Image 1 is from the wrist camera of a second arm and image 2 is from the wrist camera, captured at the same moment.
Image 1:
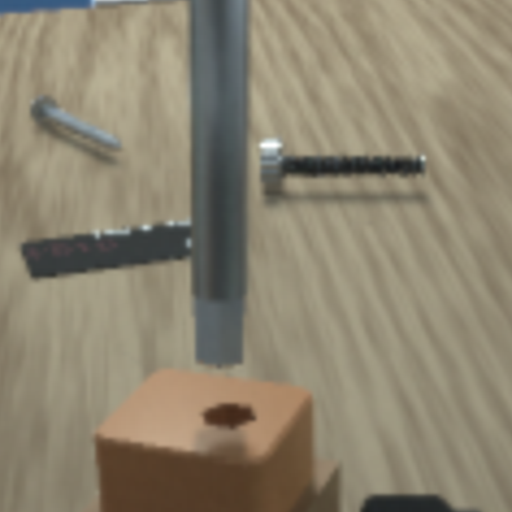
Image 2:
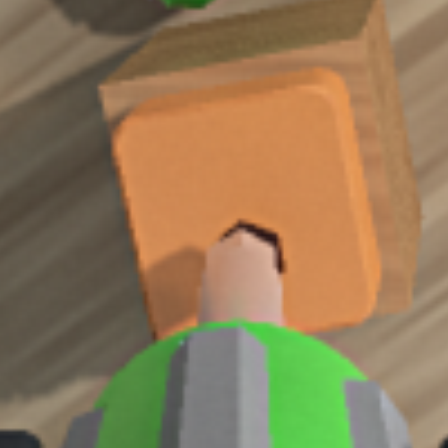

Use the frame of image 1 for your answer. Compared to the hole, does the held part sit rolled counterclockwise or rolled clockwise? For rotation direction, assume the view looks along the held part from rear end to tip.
Clockwise

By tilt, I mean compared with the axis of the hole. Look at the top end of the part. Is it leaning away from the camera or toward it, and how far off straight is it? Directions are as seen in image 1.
Away from the camera, 5 degrees

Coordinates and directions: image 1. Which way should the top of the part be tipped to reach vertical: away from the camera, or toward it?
toward

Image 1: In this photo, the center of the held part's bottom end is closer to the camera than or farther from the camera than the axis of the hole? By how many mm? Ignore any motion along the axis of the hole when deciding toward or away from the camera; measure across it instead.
Farther, 0.7 mm

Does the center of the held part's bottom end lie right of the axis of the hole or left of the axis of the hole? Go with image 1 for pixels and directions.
Left

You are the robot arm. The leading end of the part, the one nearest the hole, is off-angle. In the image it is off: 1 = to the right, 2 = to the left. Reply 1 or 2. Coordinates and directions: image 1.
2

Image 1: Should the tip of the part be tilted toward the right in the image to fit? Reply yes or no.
yes
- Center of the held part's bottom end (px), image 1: (220, 359)
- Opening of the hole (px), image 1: (228, 415)
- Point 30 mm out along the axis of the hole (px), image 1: (219, 218)
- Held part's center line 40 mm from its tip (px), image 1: (219, 75)
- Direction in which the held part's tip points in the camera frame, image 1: [0.03, 0.92, 0.38]
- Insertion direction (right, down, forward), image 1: [0.07, 0.88, 0.46]
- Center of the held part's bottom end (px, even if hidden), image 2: (241, 265)
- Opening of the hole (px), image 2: (248, 258)
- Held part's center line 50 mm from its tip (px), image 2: (240, 390)
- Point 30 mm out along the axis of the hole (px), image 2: (217, 326)
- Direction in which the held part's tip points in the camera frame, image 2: [-0.01, -0.23, 0.97]
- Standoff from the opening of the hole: 8.6 mm
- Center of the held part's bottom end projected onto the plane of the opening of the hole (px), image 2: (249, 248)
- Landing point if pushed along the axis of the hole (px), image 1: (222, 413)
